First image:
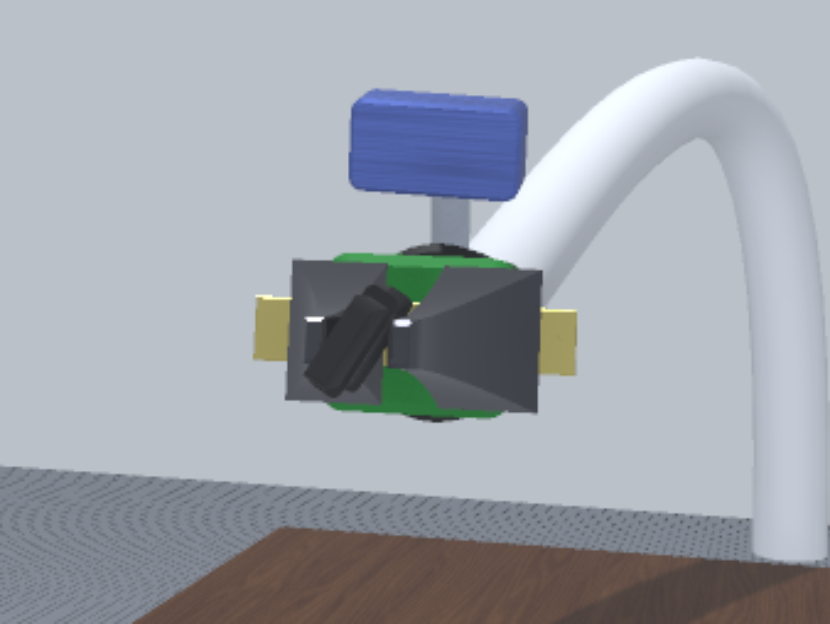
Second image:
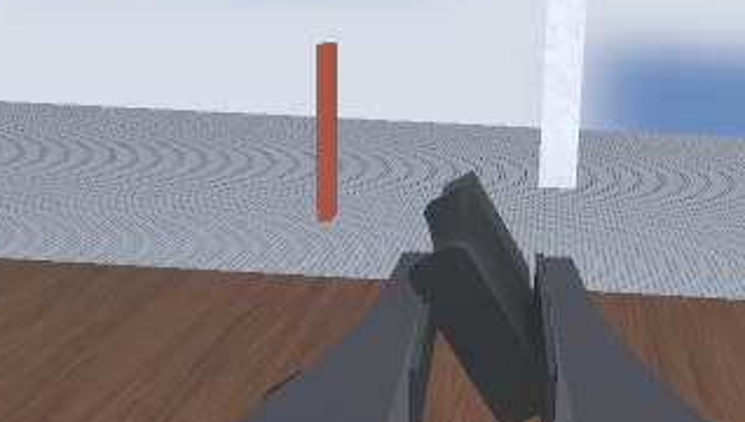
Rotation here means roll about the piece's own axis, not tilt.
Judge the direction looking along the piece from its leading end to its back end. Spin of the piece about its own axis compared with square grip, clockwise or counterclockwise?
clockwise

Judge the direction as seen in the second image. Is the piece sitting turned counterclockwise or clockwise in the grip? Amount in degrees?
counterclockwise, 31.1 degrees

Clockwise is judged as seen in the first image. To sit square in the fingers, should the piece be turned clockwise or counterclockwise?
counterclockwise

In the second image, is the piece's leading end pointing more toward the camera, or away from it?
away

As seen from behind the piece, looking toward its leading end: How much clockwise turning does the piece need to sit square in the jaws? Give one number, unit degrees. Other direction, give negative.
31.1
